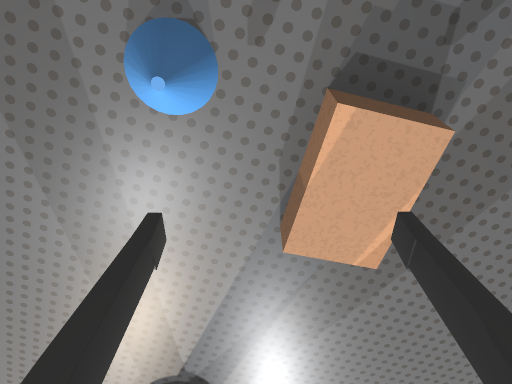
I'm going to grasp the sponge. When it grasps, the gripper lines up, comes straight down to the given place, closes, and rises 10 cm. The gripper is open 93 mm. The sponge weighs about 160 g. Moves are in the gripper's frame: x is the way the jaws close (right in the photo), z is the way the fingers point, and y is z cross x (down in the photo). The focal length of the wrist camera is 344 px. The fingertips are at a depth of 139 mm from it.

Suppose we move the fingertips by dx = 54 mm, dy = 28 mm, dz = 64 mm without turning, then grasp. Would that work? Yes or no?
Yes

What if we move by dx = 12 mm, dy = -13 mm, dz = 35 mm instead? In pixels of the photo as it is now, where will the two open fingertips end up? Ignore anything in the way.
(203, 159) and (400, 158)

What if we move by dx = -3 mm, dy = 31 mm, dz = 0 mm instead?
(166, 281) and (372, 280)
